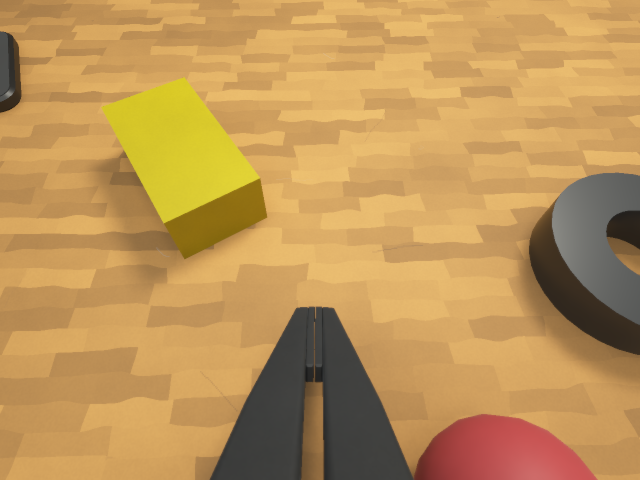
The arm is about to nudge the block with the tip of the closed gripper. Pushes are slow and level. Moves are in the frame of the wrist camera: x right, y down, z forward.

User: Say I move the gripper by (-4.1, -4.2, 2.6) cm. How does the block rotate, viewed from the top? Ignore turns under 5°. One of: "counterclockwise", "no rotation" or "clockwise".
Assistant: no rotation
